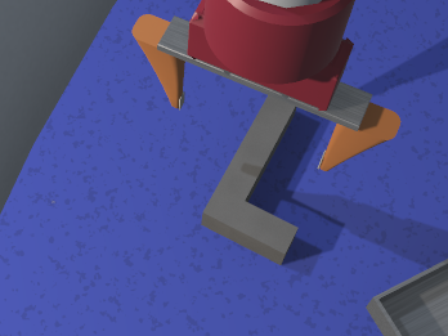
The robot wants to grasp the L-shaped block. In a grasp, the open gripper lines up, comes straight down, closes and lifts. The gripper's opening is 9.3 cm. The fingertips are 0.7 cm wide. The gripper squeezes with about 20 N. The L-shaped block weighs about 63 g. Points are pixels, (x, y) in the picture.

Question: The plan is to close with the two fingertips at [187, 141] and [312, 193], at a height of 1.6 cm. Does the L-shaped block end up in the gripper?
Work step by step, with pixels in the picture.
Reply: Way in: clear.
The fingers overlap it by 0.6 cm from their tips.
Width at the pads: 2.1 cm
Once gripped, the pads press on it head-on.
Weight: about 63 g
Center of mass: [253, 179], 0.9 cm horizontally from the middle of where it's gripped
The pads can hold that.
Answer: Yes.
